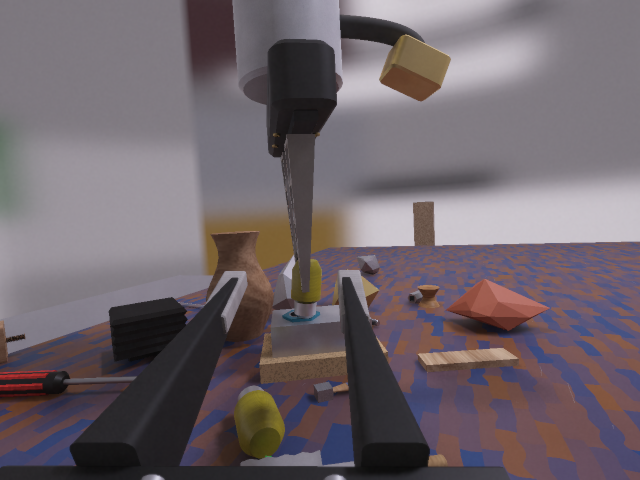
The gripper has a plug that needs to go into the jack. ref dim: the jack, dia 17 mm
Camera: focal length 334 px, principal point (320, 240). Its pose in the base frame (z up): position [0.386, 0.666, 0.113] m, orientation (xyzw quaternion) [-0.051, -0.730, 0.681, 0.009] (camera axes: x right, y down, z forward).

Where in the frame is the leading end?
(304, 315)
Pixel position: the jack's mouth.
(301, 313)
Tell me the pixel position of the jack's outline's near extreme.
(301, 316)
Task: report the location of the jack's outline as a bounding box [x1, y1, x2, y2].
[290, 310, 312, 316]
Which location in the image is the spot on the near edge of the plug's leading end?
(305, 318)
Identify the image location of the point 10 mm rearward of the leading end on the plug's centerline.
(305, 302)
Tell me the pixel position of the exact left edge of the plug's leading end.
(297, 315)
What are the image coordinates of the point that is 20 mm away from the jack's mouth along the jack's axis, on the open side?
(299, 288)
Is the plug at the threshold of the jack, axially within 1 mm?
Yes
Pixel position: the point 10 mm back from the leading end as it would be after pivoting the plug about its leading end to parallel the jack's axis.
(304, 302)
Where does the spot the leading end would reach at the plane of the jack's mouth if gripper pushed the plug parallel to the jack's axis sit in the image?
(304, 316)
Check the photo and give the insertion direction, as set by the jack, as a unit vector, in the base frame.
[0.00, 0.00, -1.00]
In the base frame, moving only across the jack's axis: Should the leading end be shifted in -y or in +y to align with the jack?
-y
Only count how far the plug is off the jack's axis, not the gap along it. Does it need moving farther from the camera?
Yes.
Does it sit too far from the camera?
No.
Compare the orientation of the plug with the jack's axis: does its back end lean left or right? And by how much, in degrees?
6° right
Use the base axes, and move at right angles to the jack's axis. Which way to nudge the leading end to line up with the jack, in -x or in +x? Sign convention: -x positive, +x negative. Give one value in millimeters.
-2.5
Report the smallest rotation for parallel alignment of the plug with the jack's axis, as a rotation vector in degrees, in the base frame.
[2, 6, 0]
